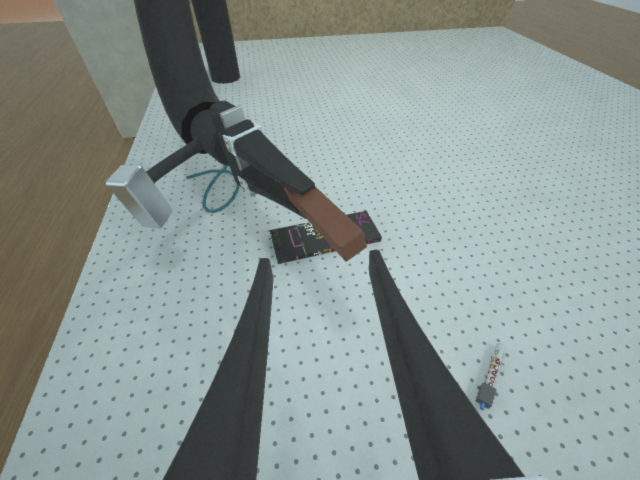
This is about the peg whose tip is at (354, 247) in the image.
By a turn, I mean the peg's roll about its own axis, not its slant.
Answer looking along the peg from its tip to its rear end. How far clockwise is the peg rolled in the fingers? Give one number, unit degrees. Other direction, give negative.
-10
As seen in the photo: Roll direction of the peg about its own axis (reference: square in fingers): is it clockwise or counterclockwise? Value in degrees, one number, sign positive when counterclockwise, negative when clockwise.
10
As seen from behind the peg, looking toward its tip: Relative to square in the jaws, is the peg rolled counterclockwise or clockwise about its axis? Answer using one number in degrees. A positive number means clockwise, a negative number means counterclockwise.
10
